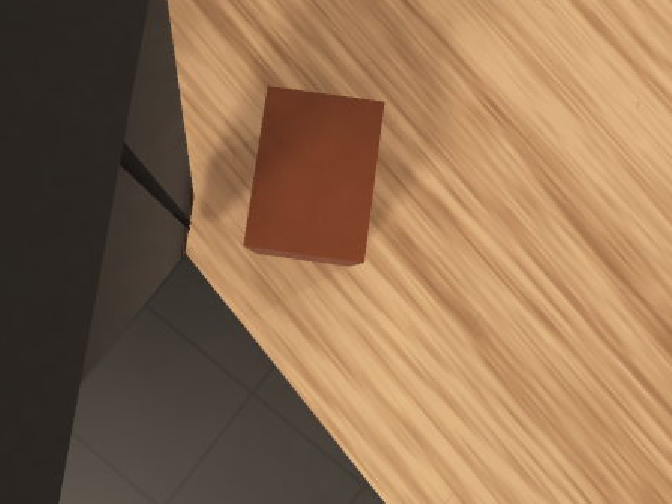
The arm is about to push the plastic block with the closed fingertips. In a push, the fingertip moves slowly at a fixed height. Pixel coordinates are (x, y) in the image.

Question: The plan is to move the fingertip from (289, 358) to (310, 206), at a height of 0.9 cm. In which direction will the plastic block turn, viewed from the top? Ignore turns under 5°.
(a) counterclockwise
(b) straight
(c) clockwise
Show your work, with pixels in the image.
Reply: In the image, it goes mostly up.
The center of mass is at (313, 186). Projected to the push's height, it's at (312, 193).
The push's line passes through the center of mass.
Pushing up, through the center of mass, slides it with almost no turn.
Answer: b
